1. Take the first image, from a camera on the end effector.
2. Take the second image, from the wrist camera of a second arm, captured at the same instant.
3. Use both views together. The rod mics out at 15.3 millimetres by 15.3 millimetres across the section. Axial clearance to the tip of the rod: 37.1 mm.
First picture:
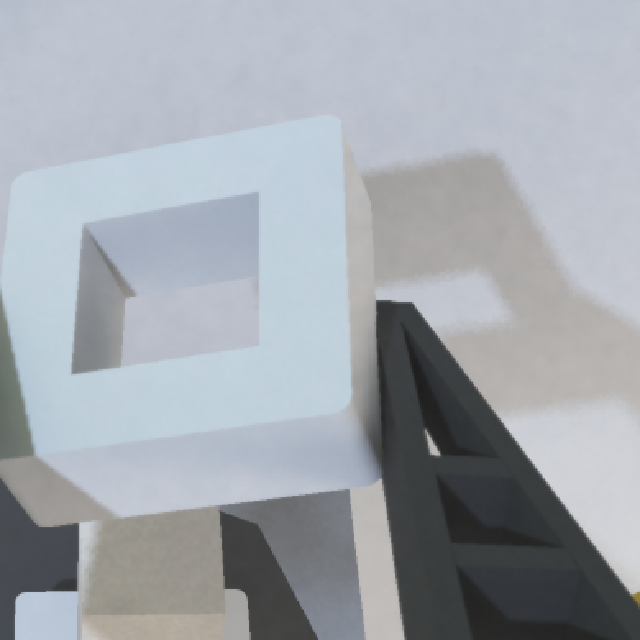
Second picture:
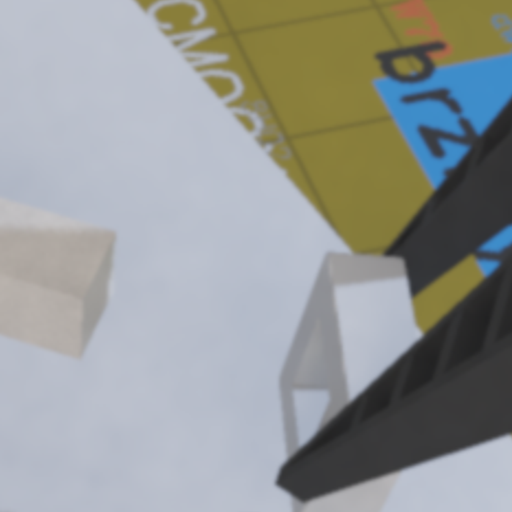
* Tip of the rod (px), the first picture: (151, 547)
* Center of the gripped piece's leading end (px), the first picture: (206, 356)
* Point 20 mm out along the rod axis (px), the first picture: (159, 466)
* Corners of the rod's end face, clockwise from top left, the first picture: (79, 484), (217, 482), (226, 613), (82, 615)
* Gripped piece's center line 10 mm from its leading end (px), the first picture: (173, 294)
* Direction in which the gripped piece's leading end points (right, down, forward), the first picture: [0.34, 0.60, 0.73]
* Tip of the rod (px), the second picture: (98, 296)
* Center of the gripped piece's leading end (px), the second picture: (310, 391)
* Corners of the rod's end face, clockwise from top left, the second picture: (116, 231), (112, 293), (80, 360), (82, 299)
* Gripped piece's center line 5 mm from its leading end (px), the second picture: (341, 394)
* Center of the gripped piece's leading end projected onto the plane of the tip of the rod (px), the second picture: (89, 323)
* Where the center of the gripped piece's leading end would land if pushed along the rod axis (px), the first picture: (183, 523)

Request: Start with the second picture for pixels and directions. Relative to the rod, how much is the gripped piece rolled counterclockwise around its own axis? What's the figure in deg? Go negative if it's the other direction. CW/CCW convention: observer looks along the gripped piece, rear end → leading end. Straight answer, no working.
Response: -4

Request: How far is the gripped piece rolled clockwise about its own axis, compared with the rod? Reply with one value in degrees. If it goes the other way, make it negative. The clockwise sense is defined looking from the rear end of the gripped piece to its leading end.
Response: 4

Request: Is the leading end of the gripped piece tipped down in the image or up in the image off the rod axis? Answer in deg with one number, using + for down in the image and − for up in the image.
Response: 12

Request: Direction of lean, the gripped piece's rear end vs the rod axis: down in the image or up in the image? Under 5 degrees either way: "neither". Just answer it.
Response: Up

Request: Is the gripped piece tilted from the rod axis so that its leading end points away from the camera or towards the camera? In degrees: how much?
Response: 18 degrees towards

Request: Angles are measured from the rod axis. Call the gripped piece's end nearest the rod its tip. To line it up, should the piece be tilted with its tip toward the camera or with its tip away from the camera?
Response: Tilt it 18° with its tip away from the camera.

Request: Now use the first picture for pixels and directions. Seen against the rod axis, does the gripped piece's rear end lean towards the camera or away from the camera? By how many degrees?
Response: 3 degrees away

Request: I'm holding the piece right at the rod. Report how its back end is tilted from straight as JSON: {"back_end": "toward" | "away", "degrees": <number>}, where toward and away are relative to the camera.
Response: {"back_end": "away", "degrees": 3}
